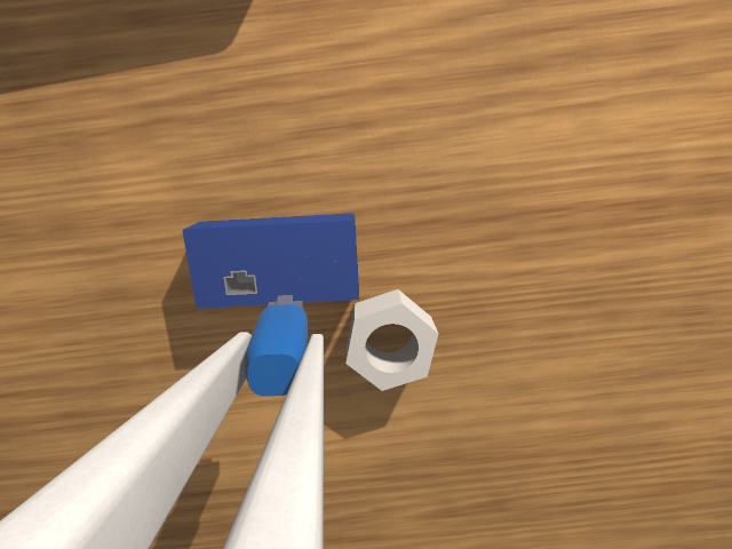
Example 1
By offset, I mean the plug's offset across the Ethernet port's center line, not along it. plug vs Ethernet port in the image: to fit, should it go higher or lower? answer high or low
low
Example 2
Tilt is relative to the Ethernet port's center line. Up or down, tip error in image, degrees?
Down 4°
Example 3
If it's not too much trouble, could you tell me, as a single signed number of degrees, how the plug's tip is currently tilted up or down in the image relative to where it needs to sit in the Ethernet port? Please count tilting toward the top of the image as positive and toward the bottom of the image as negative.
-4°
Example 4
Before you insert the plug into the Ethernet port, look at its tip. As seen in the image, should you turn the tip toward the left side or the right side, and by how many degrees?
The right side, 6 degrees
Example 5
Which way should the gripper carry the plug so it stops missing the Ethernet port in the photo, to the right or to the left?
It should carry it to the left.
